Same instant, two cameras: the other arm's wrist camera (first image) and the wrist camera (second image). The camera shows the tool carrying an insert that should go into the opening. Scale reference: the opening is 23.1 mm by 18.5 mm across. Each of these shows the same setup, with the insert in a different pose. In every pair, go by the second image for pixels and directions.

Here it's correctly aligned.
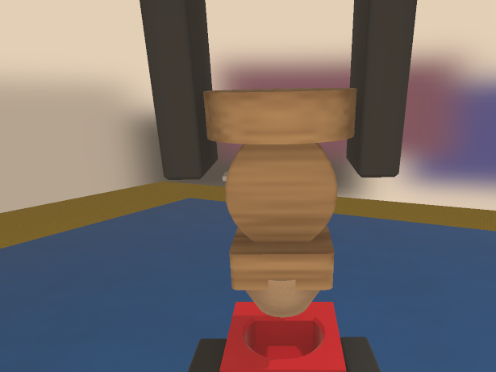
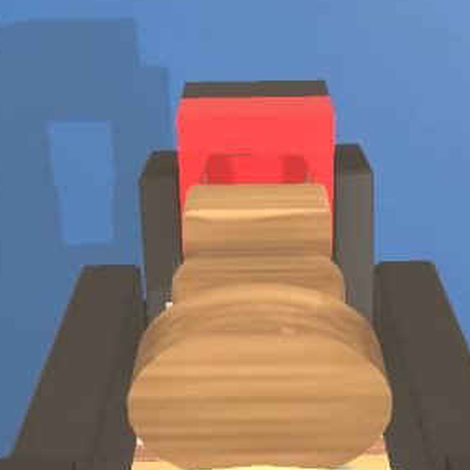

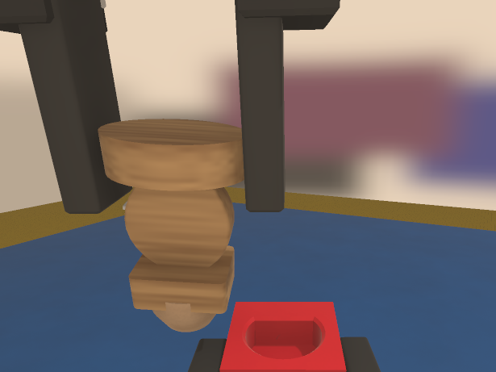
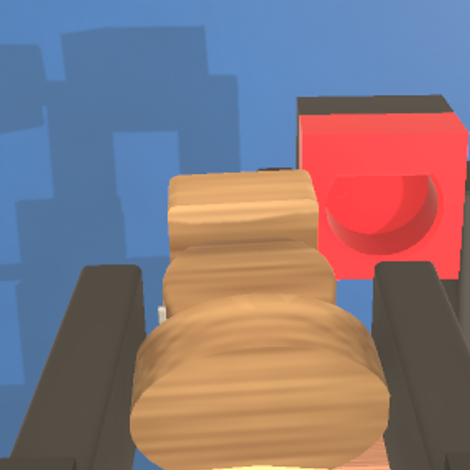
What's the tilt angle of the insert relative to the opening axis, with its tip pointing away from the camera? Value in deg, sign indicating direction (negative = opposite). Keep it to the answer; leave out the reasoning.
-7
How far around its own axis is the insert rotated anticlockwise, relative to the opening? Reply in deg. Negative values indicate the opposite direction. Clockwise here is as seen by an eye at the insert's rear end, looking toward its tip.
0
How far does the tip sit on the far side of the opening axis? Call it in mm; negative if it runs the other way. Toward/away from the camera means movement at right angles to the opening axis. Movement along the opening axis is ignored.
-9.9
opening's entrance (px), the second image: (382, 208)

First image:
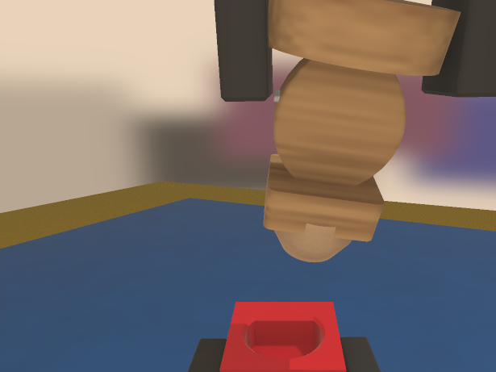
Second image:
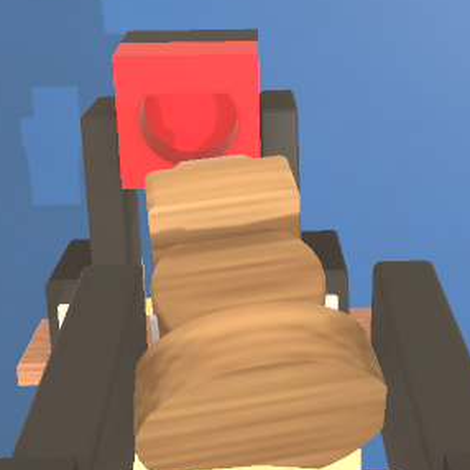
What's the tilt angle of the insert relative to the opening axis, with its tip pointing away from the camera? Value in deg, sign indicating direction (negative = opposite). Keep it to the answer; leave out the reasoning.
-10
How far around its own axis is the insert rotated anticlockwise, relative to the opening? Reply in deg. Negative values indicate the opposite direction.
2
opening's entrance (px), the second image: (188, 123)

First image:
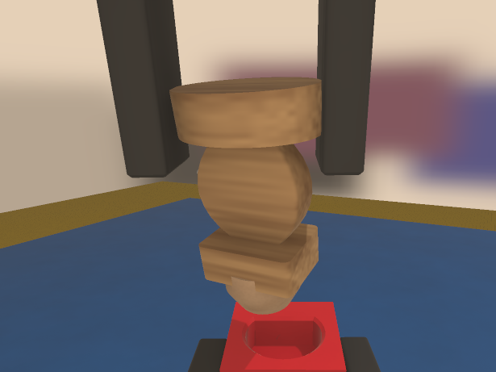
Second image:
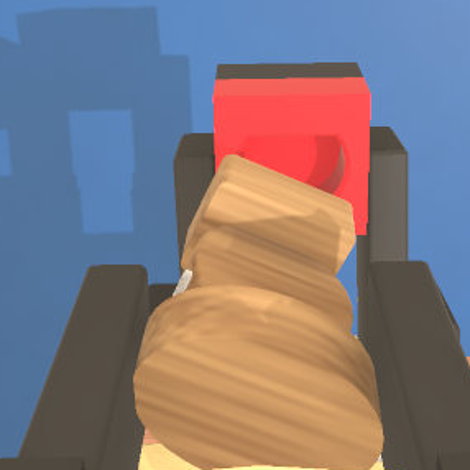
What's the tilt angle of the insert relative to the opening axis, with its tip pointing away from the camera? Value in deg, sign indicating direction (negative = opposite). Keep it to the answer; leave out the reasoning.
-5
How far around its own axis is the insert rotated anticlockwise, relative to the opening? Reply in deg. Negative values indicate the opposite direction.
-25
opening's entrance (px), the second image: (291, 167)

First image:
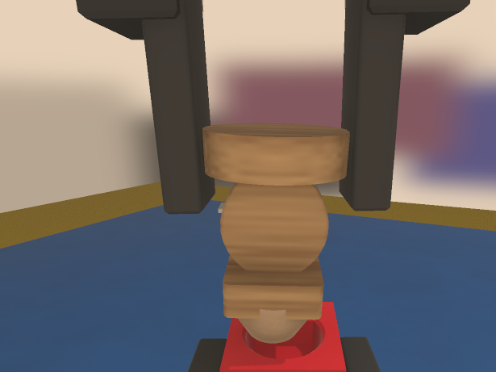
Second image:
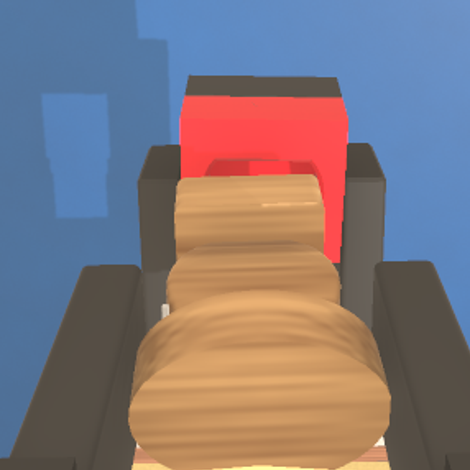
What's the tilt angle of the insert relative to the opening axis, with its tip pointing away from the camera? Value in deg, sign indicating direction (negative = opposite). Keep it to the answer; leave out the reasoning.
0
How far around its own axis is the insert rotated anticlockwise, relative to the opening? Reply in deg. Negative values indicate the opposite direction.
1
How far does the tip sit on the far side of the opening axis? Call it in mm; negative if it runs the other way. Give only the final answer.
-0.2
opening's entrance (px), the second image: (262, 193)
